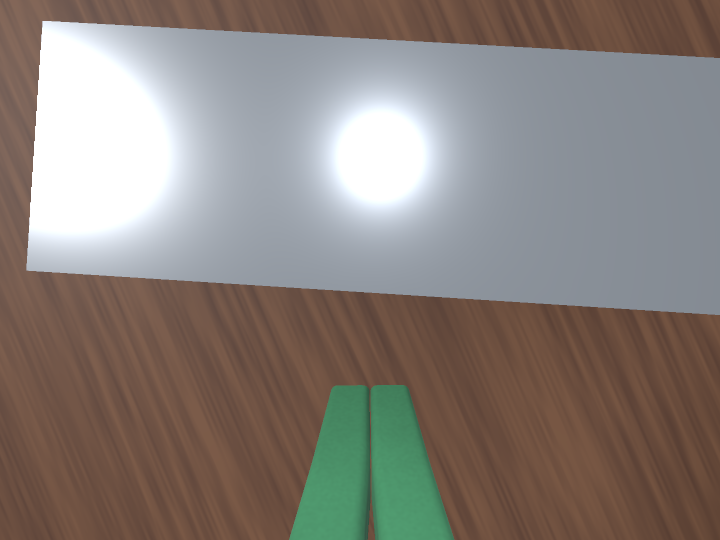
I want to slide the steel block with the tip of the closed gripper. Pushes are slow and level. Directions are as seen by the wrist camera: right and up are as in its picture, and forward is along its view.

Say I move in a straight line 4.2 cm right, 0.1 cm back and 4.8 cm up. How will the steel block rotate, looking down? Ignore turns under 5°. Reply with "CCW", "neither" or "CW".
CCW

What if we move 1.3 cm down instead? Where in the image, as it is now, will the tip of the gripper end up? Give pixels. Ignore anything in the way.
(370, 473)

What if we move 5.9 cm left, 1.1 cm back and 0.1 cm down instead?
(37, 432)

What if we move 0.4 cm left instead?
(349, 408)

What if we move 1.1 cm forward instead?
(369, 395)

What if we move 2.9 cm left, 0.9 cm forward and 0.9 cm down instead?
(233, 438)

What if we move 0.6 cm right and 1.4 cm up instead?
(401, 339)
